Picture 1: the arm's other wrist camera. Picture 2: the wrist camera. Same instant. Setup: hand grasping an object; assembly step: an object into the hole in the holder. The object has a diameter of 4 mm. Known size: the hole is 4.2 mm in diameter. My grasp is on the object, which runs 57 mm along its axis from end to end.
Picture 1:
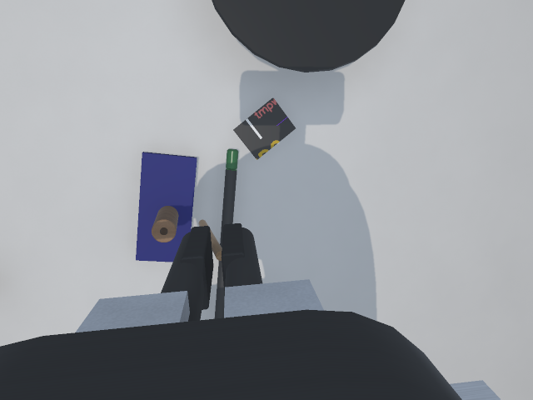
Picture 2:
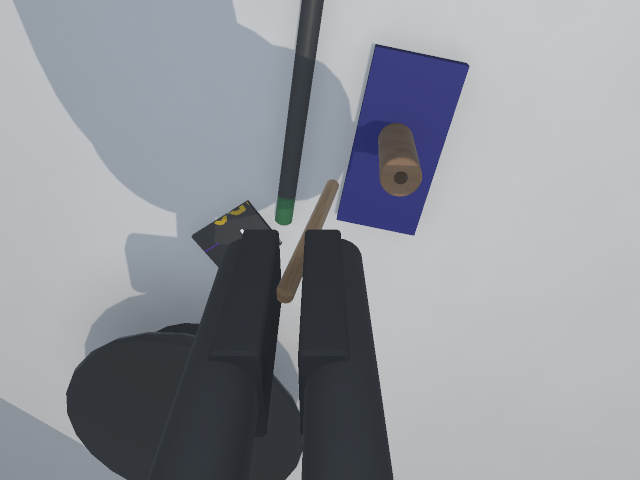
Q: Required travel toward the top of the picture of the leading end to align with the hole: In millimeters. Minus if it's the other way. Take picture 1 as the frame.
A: -4
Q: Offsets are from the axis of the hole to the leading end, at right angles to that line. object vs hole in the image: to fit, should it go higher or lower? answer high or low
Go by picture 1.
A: low
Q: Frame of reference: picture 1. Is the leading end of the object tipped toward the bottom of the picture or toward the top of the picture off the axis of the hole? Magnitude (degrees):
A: Down, 0.7°
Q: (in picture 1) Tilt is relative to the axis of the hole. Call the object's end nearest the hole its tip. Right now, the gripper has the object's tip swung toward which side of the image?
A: Left
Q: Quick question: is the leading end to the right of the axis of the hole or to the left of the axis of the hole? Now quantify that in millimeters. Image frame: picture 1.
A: Right, 20 mm
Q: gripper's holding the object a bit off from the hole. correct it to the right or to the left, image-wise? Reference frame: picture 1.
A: to the left
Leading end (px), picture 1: (202, 223)
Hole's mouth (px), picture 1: (163, 231)
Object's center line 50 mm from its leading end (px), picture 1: (218, 251)
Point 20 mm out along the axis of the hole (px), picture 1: (160, 242)
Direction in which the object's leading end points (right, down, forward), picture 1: [-0.28, -0.17, 0.94]
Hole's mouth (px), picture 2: (400, 177)
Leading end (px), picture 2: (332, 185)
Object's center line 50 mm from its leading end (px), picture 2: (292, 277)
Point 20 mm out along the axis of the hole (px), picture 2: (404, 206)
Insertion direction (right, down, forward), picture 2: [0.09, -0.50, 0.86]
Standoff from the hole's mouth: 2 mm
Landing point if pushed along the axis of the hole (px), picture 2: (332, 183)
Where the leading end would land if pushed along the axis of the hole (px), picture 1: (202, 222)
